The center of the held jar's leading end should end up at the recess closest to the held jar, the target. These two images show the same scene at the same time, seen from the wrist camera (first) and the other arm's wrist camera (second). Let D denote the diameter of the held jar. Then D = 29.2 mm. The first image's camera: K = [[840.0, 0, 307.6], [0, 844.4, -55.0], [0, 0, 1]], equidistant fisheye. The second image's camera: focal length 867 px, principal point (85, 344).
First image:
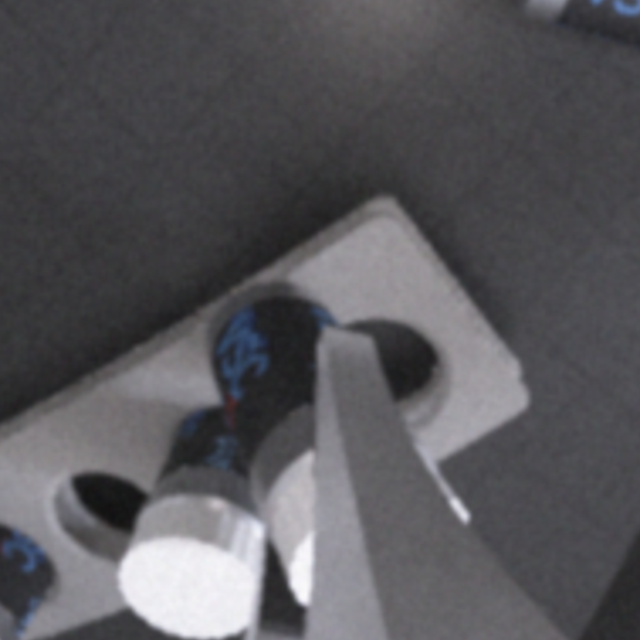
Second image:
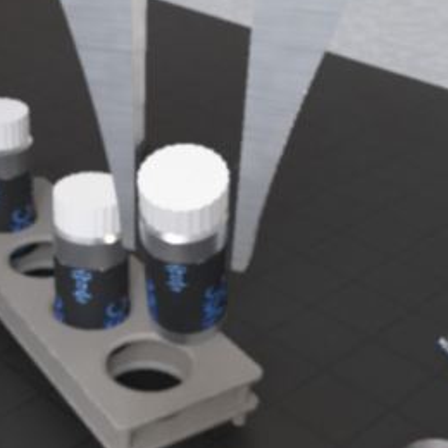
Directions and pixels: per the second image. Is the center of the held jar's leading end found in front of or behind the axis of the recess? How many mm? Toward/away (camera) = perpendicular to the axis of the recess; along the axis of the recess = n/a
behind, 23.5 mm

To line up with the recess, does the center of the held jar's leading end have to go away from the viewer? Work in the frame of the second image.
no

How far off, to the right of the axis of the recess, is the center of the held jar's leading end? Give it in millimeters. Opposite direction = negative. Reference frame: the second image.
13.3

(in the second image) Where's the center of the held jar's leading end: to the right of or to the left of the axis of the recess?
right

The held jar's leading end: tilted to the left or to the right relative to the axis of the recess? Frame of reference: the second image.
right

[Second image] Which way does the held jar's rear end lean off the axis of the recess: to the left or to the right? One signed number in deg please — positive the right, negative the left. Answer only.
-4

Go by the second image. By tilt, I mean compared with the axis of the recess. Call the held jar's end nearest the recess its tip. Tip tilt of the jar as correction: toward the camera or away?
As correction, the tip should be tilted 20° toward the camera.
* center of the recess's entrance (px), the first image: (375, 380)
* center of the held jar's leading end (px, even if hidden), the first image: (269, 336)
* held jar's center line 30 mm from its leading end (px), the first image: (303, 406)
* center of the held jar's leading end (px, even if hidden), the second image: (187, 315)
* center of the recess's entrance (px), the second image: (148, 361)
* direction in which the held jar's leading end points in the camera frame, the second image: [0.12, 0.54, 0.83]
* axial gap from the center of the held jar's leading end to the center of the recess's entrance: 4.5 mm
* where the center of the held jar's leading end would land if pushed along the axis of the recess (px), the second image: (186, 325)
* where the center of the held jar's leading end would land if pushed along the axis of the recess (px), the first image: (271, 327)

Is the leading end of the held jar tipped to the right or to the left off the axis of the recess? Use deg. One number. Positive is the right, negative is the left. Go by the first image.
-20

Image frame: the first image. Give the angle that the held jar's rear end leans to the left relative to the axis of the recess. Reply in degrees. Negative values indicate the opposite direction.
-20

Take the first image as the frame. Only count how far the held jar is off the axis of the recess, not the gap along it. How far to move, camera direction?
9.7 mm away from the camera.

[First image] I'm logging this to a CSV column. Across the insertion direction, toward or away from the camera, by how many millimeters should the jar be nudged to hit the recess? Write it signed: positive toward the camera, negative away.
-9.7
